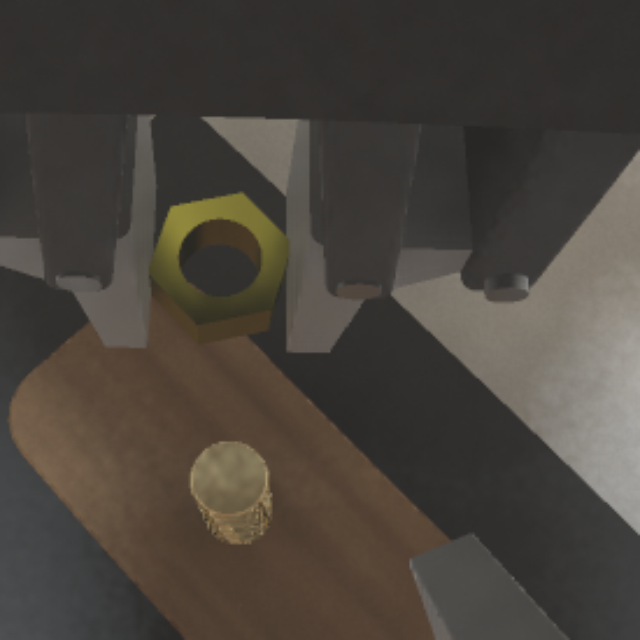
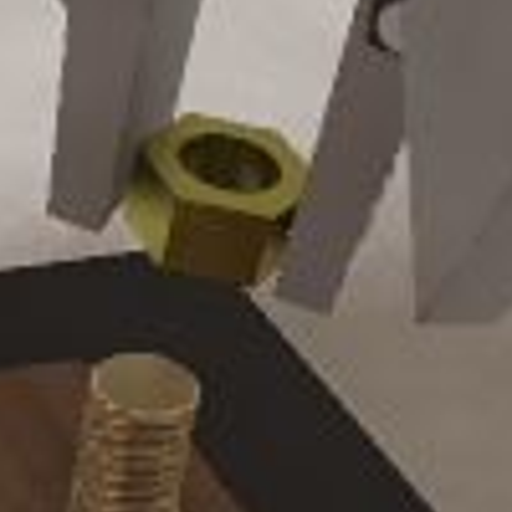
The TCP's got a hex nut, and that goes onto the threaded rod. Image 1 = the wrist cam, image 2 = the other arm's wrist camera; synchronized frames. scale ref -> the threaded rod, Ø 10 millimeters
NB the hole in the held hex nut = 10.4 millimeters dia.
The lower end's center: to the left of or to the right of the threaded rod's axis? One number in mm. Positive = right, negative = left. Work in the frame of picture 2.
3.6
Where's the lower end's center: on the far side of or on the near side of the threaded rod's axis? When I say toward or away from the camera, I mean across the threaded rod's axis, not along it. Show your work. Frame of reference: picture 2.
Lower end at (210, 235), threaded rod at (145, 382)
Gap along the axis ≈ 0.7 mm
Pushed straight on, it lands at (209, 241)
Its miss has a component of 149.5 px to the far side
Scale that way ≈ 5.81 px/mm
Offset = 149.5 / 5.81 = 25.7 mm
Answer: far side
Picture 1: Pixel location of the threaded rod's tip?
(229, 478)
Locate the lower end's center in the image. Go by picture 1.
(219, 281)
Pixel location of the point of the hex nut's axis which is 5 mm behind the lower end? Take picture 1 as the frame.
(220, 267)
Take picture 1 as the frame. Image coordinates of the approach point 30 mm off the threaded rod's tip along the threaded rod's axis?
(212, 417)
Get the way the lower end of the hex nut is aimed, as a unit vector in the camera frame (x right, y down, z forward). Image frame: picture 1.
[-0.01, 0.38, 0.92]
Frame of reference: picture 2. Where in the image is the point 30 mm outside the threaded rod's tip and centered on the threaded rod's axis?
(196, 82)
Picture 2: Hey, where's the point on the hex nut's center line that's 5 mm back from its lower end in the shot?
(222, 193)
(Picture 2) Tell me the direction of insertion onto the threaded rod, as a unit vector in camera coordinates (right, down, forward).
[-0.09, 0.88, 0.47]
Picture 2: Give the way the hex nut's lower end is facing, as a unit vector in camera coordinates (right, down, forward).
[-0.15, 0.85, 0.51]
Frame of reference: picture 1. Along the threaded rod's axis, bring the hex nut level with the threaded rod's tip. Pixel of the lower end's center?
(220, 283)
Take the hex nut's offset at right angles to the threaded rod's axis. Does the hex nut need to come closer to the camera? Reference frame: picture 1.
Yes.
